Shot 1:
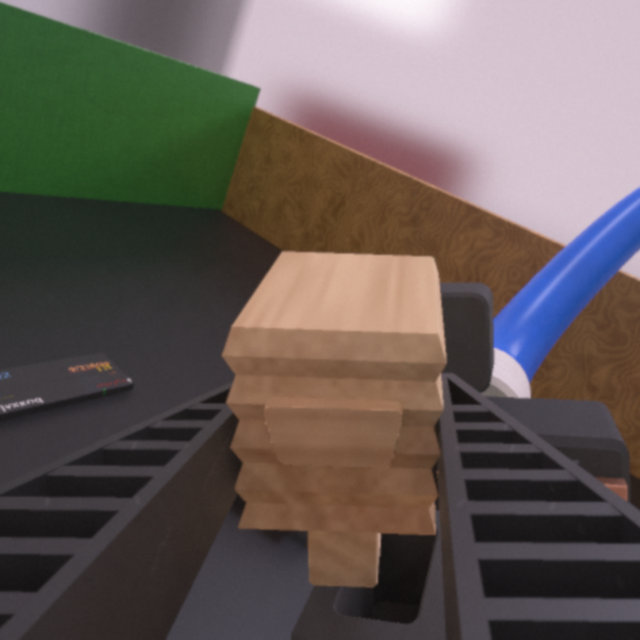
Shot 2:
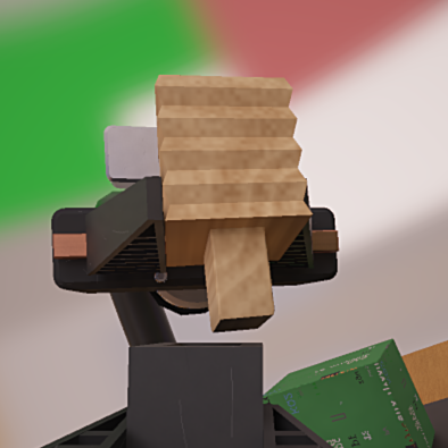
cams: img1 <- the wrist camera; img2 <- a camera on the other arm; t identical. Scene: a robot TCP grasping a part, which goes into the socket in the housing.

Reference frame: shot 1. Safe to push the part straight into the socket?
Not yet. Tilt the part's rear end 4° to the left and 10° further from the camera, pivoting on its tip. Roll it 11° clockwise, as seen from its rear end. Shift the part 7.2 mm to the right and 2.8 mm nearer to the camera. Then slide it straight in.
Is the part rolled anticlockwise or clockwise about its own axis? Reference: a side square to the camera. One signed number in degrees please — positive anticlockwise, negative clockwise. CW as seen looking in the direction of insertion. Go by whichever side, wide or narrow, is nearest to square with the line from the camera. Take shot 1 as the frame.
-7
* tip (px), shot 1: (349, 540)
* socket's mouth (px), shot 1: (389, 566)
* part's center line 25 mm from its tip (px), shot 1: (349, 432)
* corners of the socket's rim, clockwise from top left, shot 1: (369, 521), (437, 528), (415, 623), (332, 611)
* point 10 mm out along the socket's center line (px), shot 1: (386, 518)
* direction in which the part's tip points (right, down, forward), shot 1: [-0.03, 0.95, 0.32]
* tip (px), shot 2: (240, 324)
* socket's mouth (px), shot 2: (206, 344)
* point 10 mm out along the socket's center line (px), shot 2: (206, 299)
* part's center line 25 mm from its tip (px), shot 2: (229, 220)
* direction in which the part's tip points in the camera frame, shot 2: [0.12, 0.97, -0.22]
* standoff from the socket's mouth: 4.4 mm
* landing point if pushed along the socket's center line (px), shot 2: (240, 344)
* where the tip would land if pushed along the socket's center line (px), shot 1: (351, 560)
